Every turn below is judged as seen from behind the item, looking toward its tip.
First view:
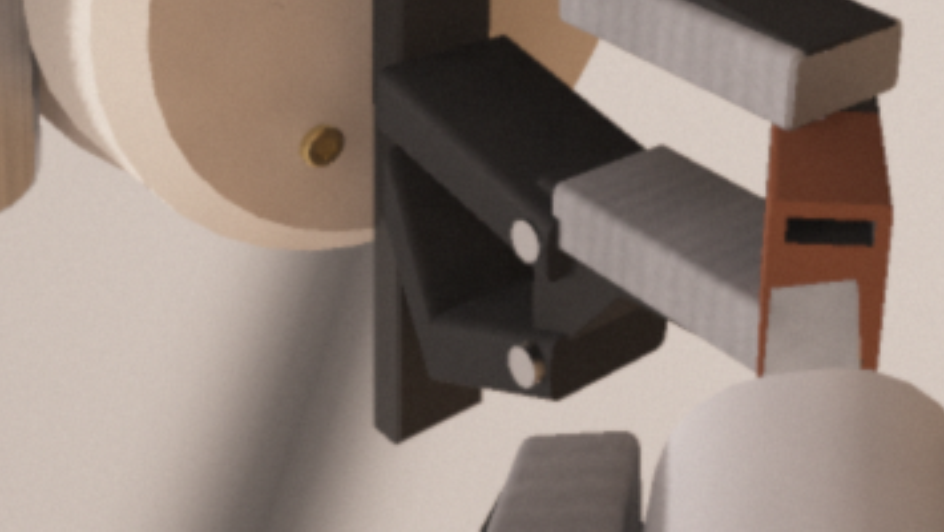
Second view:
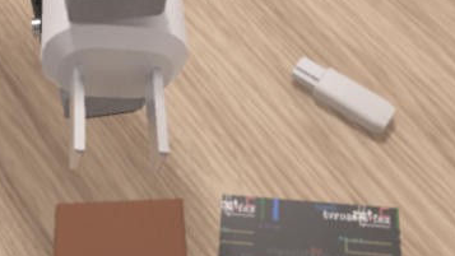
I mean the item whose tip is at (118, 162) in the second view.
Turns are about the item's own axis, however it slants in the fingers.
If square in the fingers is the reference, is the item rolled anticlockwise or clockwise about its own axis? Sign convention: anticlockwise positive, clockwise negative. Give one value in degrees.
5
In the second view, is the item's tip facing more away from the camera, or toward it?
Toward
